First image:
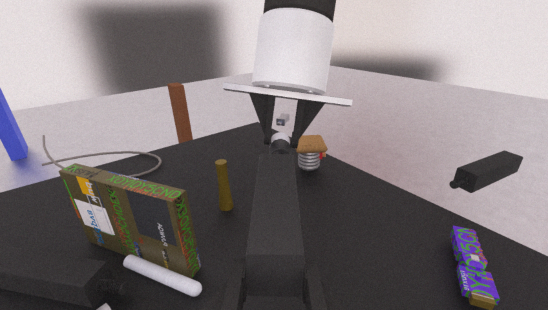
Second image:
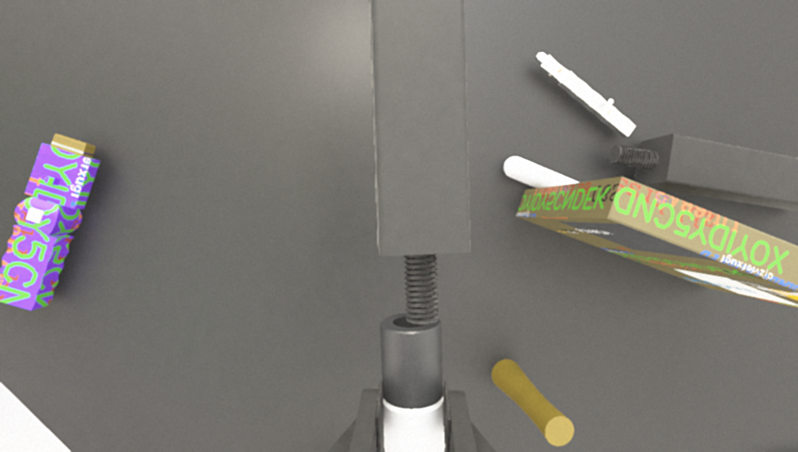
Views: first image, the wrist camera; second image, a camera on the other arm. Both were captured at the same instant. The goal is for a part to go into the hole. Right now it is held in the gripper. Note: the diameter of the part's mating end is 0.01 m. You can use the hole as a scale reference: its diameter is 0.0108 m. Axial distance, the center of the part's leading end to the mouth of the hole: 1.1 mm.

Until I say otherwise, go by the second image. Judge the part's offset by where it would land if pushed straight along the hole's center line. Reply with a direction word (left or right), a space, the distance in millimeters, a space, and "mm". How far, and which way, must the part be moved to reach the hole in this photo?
left 3.6 mm
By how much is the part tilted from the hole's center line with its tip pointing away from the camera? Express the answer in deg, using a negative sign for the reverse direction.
0
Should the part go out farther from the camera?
Yes
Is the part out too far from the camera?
No
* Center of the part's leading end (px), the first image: [276, 157]
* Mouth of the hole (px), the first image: [280, 159]
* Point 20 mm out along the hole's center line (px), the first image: [280, 170]
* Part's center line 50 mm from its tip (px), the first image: [276, 188]
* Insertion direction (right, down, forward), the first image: [0.01, -0.40, 0.91]
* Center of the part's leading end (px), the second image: [422, 319]
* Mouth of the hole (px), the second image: [410, 321]
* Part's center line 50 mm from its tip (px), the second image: [417, 149]
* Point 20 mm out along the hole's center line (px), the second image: [408, 256]
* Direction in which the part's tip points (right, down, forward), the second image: [0.03, 1.00, 0.09]
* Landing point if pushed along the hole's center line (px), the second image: [422, 323]
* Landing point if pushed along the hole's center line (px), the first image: [276, 156]
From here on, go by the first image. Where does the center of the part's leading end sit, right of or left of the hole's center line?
Left
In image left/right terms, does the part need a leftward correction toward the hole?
No
